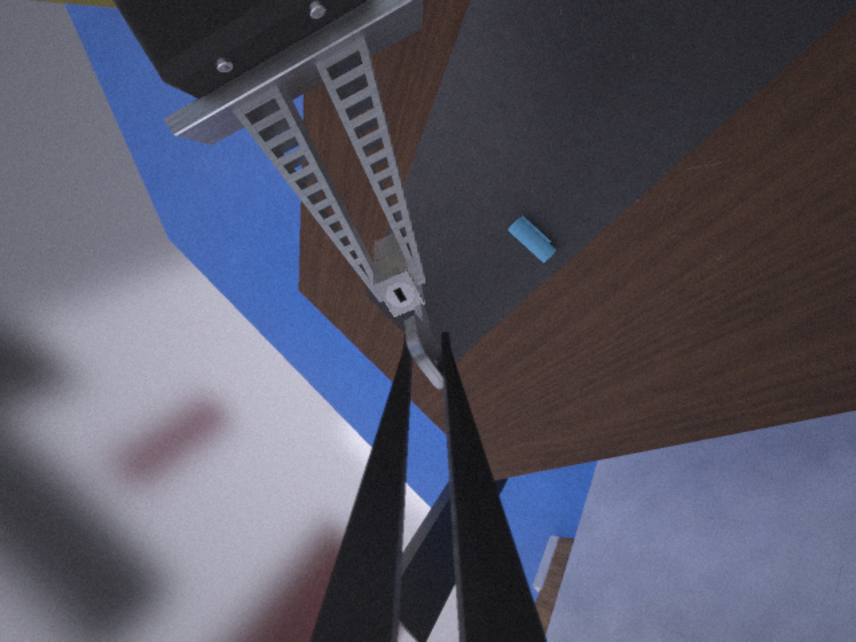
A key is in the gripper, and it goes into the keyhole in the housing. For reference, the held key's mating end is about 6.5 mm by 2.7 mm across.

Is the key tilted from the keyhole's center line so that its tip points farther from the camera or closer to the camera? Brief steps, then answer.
If it were straight, the key would be seen about 35° from end-on
It's seen about 28° from end-on
Its back end leans 35 - 28 = 7° closer to the camera, so its tip points farther from the camera
=> Farther
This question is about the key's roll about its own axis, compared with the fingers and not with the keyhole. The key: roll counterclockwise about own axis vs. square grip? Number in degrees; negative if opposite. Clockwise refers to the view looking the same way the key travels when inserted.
30
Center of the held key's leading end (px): [419, 306]
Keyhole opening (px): [400, 295]
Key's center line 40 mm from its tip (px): [431, 370]
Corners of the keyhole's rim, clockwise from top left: [393, 290], [400, 287], [407, 299], [400, 302]
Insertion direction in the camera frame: [-0.13, -0.60, 0.79]
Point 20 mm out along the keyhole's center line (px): [403, 322]
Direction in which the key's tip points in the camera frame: [-0.11, -0.51, 0.85]
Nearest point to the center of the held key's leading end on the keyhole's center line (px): [401, 310]
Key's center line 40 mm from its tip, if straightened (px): [433, 380]
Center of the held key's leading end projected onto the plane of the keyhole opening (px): [417, 291]
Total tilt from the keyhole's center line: 6°
